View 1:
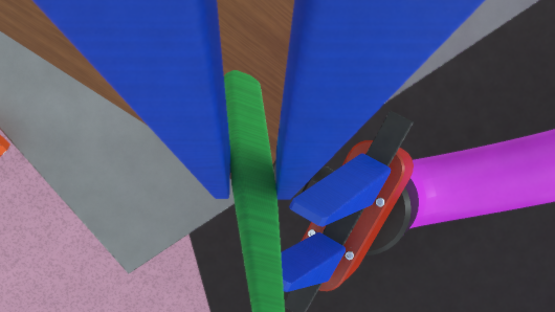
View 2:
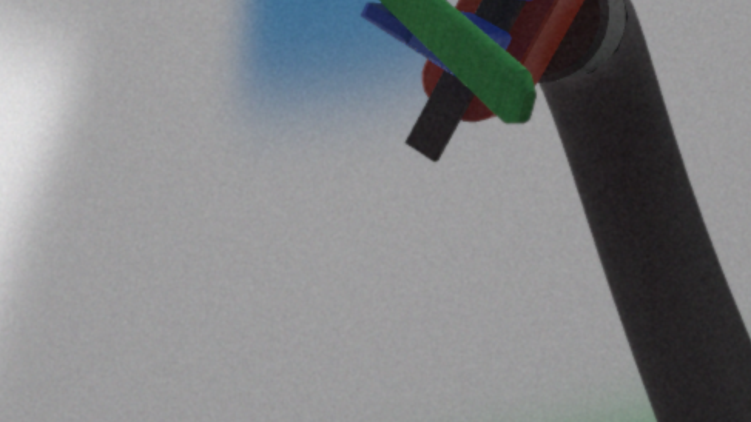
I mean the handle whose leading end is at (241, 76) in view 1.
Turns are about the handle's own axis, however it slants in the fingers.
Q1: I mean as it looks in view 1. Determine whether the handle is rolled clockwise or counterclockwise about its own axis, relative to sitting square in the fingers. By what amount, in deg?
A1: Clockwise, 24°
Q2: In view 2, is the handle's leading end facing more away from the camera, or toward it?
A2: Toward
